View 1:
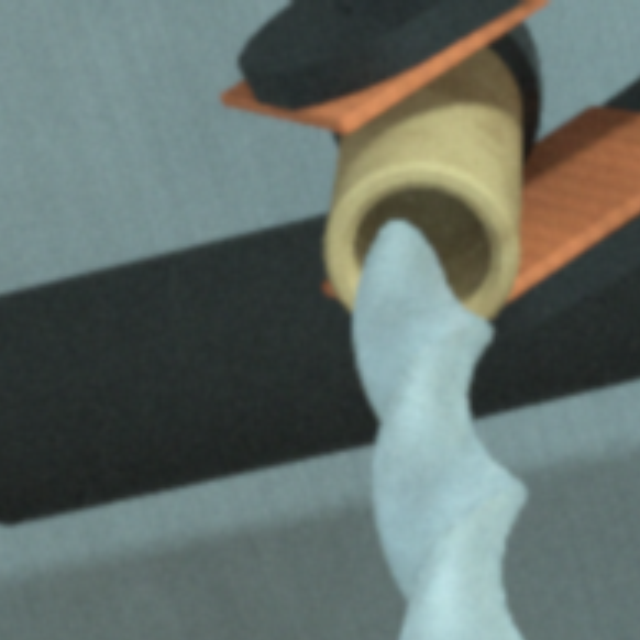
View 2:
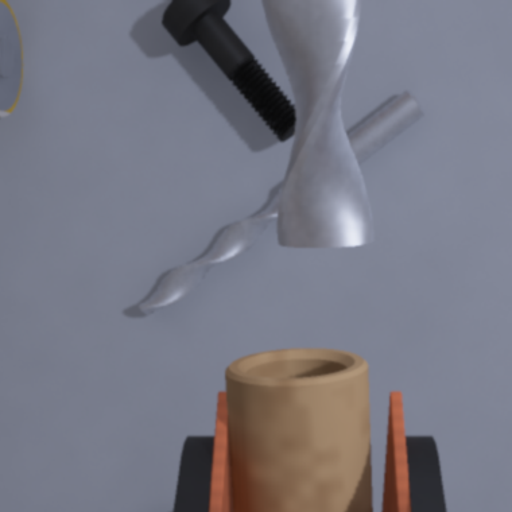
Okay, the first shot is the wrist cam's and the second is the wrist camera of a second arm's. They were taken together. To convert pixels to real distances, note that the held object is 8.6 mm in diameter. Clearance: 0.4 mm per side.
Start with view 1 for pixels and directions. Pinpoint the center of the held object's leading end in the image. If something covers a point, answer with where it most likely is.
(413, 280)
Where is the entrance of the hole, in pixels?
(422, 257)
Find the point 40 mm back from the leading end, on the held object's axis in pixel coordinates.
(464, 581)
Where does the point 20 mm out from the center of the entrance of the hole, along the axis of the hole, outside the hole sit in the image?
(410, 391)
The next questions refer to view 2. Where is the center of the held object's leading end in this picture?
(326, 242)
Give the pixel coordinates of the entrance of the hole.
(296, 363)
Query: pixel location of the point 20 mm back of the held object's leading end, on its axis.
(311, 8)
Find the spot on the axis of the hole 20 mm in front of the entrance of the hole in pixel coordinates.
(286, 144)
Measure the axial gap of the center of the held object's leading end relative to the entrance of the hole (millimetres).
11.3 mm
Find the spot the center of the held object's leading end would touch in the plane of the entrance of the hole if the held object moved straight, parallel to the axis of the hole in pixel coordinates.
(330, 365)
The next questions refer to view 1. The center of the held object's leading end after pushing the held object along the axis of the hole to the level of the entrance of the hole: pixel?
(420, 208)
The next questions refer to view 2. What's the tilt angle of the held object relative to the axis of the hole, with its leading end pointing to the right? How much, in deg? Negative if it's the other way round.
+1
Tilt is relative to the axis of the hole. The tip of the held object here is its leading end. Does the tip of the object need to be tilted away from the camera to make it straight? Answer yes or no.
no
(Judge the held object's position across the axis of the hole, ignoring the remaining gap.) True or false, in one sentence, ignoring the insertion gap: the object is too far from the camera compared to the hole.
False, it is not too far from the camera.
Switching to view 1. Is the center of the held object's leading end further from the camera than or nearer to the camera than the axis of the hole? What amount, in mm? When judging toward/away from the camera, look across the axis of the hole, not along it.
nearer, 3.5 mm
